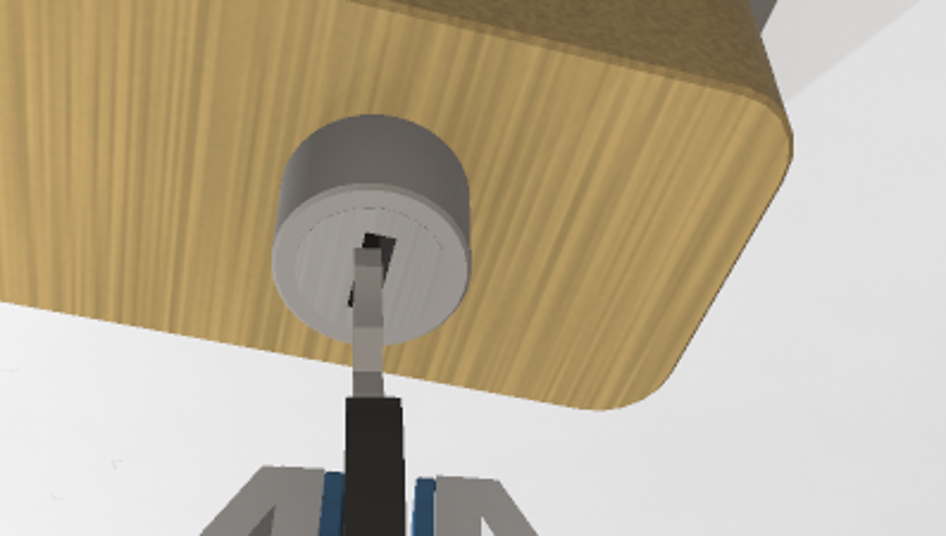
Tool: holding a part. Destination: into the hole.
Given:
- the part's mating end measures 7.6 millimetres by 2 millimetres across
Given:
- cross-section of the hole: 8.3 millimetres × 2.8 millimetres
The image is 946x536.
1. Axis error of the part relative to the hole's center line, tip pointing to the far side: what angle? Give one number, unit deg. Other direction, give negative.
1

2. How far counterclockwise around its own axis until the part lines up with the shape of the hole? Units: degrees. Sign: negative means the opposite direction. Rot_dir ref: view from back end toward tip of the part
-10

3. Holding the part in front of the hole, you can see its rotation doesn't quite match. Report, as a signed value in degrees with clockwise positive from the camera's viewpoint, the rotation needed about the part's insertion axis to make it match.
+10 degrees

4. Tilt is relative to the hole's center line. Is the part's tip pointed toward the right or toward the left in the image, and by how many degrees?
Toward the left, 2°

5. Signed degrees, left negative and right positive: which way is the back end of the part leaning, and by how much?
+2°

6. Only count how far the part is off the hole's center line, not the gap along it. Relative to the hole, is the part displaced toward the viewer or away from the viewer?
Toward the viewer
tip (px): [367, 260]
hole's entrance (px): [371, 273]
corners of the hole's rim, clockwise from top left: [365, 231], [397, 238], [376, 311], [346, 305]
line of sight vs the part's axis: 37°
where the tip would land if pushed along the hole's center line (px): [371, 190]
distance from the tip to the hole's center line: 8.4 mm
